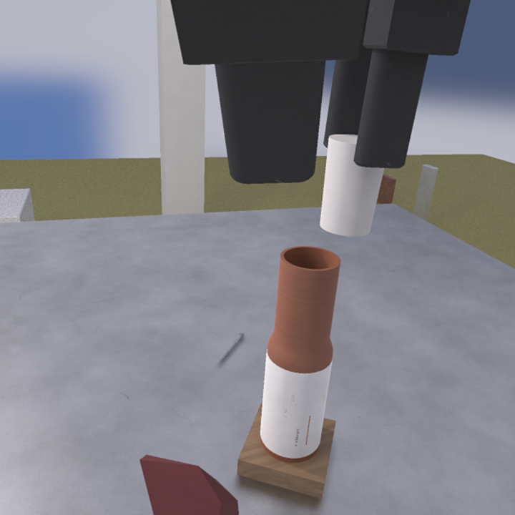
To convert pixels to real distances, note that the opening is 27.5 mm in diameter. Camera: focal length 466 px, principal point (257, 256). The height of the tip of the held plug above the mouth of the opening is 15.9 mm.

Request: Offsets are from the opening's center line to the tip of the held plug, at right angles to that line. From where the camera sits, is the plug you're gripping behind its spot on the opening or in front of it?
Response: Behind

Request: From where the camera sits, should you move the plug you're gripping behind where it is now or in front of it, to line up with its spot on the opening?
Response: In front

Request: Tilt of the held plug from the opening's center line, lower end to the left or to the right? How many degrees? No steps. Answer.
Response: left, 1 degree
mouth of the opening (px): (310, 257)
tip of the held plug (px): (344, 227)
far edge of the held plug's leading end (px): (345, 219)
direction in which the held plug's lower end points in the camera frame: [-0.08, 0.91, 0.40]
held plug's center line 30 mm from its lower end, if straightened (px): (353, 168)
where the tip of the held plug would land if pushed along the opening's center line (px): (340, 255)
